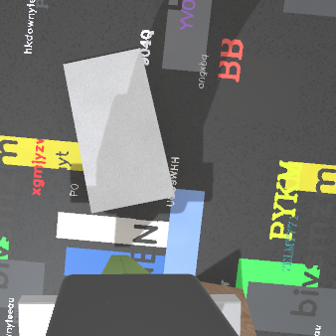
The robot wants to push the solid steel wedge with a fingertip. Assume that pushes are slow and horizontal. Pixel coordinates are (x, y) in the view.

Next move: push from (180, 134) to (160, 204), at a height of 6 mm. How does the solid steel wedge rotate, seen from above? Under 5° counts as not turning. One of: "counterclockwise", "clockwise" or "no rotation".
clockwise
